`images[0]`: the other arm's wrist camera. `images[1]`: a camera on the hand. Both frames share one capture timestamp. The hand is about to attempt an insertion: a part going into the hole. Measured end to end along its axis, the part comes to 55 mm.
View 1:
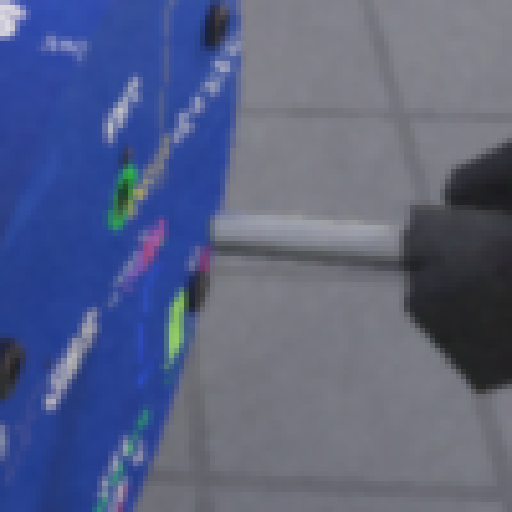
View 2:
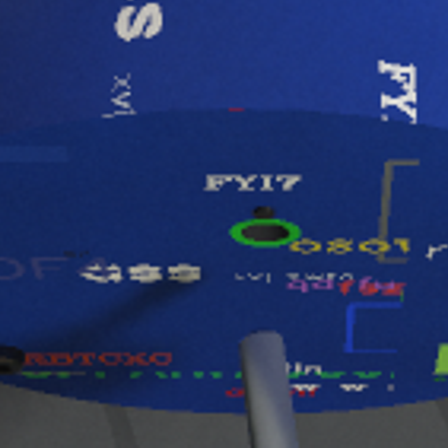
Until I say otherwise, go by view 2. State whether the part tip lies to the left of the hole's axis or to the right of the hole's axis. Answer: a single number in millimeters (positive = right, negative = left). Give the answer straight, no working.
-0.4
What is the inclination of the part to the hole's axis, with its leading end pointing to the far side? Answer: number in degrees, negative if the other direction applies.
8
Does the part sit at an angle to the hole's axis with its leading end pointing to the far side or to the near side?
far side
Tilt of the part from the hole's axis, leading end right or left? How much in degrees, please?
left, 9 deg
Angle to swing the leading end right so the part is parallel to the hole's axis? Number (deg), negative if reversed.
9
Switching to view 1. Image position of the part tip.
(209, 232)
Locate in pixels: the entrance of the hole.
(122, 198)
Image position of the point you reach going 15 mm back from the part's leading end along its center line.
(375, 247)
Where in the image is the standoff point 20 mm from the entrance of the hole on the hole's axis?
(329, 263)
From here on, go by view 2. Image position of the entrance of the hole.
(265, 232)
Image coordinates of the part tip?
(259, 336)
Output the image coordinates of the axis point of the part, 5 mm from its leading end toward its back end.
(267, 394)
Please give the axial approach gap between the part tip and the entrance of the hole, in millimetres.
8.8 mm
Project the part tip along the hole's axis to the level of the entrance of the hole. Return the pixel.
(261, 234)
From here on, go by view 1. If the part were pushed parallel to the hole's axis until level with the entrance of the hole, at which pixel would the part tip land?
(120, 204)
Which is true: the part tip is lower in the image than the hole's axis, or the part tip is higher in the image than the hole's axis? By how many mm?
lower, 0.6 mm
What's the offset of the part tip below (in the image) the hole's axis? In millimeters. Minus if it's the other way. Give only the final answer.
0.6
